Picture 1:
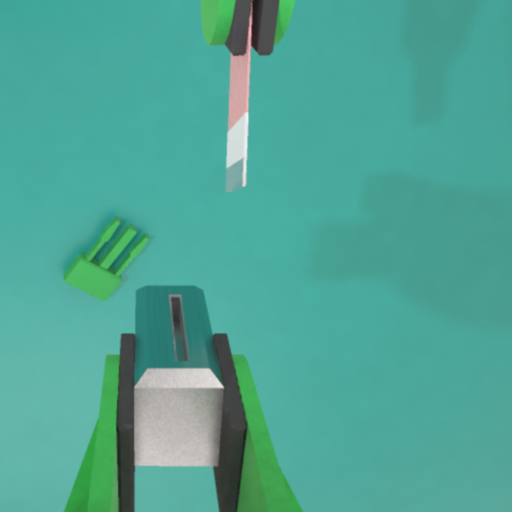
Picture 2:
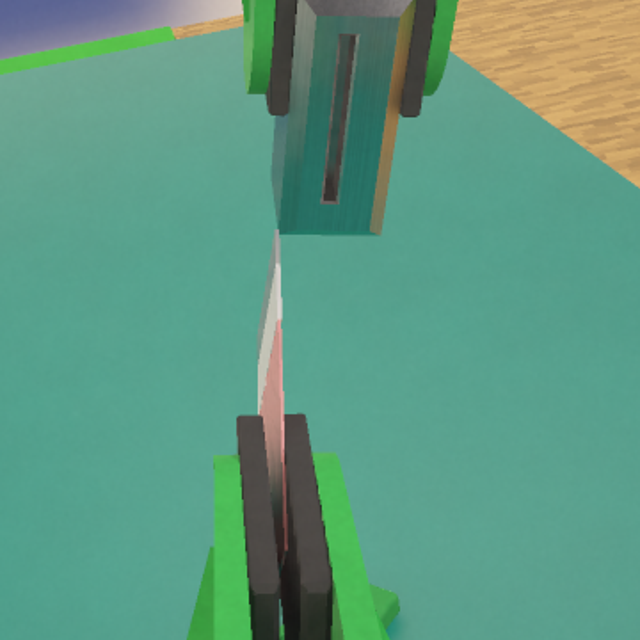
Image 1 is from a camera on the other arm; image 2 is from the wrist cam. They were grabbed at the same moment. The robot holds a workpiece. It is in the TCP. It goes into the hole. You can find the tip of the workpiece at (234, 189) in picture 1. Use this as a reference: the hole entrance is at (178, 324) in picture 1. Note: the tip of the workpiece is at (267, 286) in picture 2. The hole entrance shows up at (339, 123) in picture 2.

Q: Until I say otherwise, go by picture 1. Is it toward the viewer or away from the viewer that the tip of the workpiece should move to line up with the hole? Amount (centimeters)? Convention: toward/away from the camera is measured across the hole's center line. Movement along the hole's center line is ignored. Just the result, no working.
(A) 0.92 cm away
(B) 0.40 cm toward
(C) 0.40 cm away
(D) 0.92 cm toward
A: D
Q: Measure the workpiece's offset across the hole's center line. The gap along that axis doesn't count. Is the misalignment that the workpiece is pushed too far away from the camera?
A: Yes
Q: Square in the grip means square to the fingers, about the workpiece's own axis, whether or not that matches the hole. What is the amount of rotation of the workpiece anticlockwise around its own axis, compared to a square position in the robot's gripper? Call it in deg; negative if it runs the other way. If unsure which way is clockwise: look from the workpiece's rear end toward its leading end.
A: -4
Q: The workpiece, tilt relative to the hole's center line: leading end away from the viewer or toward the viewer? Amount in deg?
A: 20° toward
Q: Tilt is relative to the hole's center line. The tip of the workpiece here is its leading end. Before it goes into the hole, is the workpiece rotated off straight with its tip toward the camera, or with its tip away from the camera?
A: It's rotated with its tip toward the camera.
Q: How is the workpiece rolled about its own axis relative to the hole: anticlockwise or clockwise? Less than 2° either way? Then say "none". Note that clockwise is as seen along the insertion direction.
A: none
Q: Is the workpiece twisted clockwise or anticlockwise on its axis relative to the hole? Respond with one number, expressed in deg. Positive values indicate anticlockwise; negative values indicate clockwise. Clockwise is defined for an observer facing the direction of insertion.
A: -1
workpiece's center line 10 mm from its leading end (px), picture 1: (236, 123)
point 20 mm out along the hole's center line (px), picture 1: (182, 202)
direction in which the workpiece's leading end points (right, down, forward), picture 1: [-0.02, 0.99, 0.12]
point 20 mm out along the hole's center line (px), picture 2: (363, 221)
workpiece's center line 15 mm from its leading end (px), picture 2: (270, 419)
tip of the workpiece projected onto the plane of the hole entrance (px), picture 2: (256, 187)
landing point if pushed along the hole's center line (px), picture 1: (226, 300)
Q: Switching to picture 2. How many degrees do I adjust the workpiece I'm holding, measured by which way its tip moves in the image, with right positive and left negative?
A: -5°
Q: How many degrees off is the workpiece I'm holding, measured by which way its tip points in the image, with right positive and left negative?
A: 5°
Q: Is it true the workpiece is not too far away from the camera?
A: No
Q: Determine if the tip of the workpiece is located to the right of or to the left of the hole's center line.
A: left
